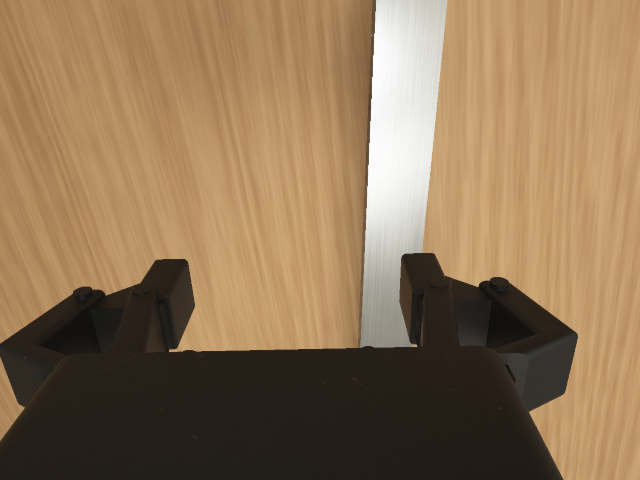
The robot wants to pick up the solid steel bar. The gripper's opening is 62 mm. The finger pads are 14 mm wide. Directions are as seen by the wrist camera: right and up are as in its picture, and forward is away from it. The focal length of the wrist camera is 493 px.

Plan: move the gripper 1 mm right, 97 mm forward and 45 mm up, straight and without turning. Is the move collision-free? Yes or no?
Yes

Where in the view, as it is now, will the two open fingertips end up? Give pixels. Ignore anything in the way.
[243, 174] and [369, 171]

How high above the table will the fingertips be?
23 mm

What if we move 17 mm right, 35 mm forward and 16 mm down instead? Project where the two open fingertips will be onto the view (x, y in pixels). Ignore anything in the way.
[262, 319] and [431, 315]

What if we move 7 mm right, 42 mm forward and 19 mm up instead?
[238, 225] and [400, 221]

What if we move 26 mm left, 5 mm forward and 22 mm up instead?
[112, 211] and [313, 206]

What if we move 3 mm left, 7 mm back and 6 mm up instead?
[176, 264] and [393, 258]

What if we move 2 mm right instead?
[198, 283] and [406, 279]

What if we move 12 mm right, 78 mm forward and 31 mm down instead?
[263, 337] and [399, 334]

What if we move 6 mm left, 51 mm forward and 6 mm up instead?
[209, 257] and [363, 253]
